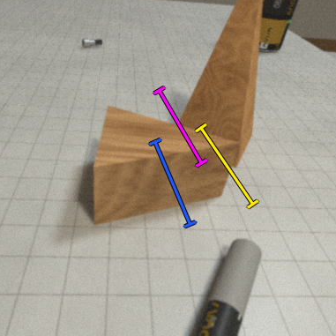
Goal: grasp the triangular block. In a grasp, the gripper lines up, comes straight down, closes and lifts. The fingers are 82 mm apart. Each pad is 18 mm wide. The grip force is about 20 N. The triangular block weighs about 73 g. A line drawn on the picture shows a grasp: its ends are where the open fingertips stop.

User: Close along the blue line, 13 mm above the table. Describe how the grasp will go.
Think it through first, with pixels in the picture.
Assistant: Open fingertips: (155, 142) and (190, 224)
Way in: clear.
The fingers overlap it by 31 mm from their tips.
Width at the pads: 38 mm
Once gripped, the pads press on it about 20° from head-on.
Weight: about 73 g
Center of mass: (144, 164), 17 mm horizontally from the middle of where it's gripped
The pads can hold that.
Answer: It's held firmly, and lifts cleanly.
